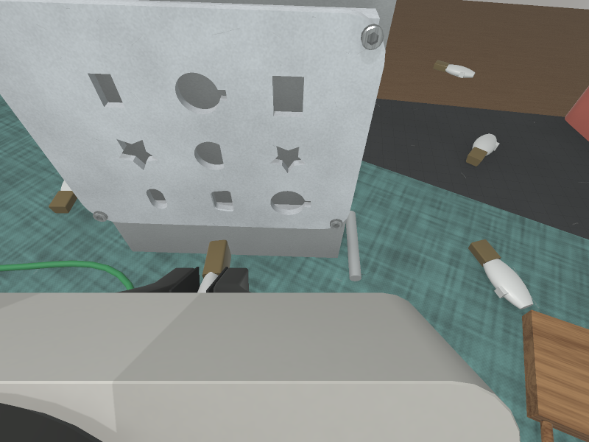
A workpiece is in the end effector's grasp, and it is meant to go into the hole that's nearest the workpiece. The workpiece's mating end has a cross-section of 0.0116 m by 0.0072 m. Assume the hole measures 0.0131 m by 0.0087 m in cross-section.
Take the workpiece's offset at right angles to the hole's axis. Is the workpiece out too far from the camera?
No
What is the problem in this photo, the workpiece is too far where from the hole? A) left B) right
B
